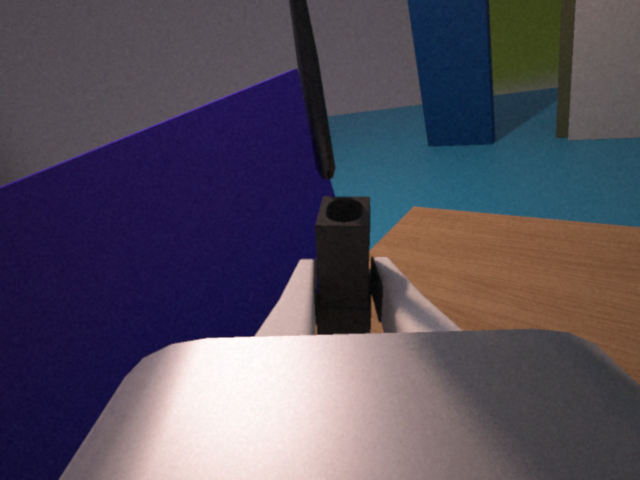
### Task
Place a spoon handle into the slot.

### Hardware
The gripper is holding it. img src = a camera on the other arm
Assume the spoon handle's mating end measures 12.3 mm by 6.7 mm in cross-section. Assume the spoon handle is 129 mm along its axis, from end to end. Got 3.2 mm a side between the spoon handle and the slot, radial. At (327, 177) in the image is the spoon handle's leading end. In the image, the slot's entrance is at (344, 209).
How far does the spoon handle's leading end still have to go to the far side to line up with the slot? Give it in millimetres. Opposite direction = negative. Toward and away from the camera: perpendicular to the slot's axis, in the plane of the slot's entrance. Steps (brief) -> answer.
Leading end at (327, 177), slot at (344, 209)
Gap along the axis ≈ 3.5 mm
Pushed straight in, it lands at (327, 185)
Its miss has a component of 24.6 px to the far side
Scale that way ≈ 1.07 px/mm
Offset = 24.6 / 1.07 = 23.0 mm
Answer: -23.0
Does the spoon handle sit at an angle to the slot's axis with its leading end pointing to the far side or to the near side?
Near side
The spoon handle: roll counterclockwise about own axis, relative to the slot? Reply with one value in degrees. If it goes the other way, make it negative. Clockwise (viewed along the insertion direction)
23
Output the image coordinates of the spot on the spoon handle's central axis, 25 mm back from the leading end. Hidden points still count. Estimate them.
(316, 115)
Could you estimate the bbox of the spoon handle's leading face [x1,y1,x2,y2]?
[321, 176, 333, 179]
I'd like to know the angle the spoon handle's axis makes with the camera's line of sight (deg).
79
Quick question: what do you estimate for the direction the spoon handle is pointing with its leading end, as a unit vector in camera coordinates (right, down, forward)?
[0.17, 0.92, 0.35]
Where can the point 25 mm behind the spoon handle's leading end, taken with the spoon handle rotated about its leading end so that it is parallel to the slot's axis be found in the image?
(324, 115)
